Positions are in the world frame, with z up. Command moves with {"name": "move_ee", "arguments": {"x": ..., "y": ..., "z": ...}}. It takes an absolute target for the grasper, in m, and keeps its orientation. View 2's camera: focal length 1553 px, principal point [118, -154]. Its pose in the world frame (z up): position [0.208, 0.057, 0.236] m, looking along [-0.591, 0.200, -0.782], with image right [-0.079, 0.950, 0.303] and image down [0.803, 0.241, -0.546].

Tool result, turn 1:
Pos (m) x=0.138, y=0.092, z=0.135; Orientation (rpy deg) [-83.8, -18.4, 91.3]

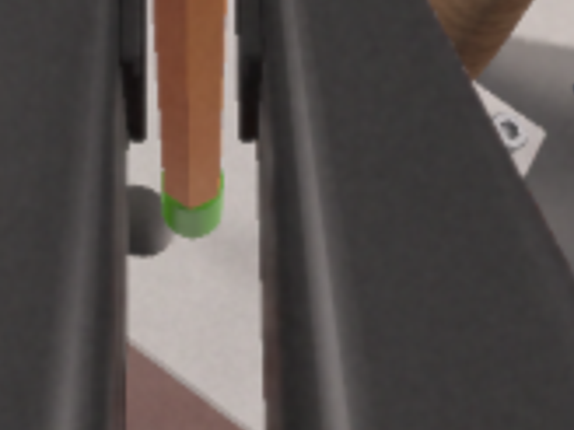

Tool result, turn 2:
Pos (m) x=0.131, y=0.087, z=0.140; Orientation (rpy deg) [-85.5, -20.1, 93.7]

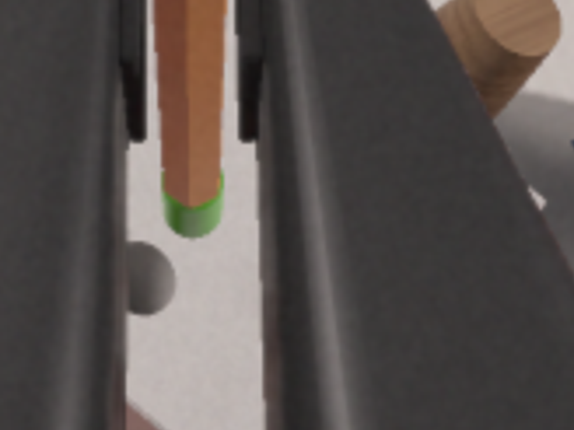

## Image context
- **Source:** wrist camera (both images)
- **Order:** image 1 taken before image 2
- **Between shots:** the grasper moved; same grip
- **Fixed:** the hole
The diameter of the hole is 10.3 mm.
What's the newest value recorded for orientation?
[-85.5, -20.1, 93.7]
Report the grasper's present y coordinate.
0.087
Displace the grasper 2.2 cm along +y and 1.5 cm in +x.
{"name": "move_ee", "arguments": {"x": 0.146, "y": 0.109, "z": 0.140}}
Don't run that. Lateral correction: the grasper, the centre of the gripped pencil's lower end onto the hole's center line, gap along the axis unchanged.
{"name": "move_ee", "arguments": {"x": 0.137, "y": 0.084, "z": 0.140}}
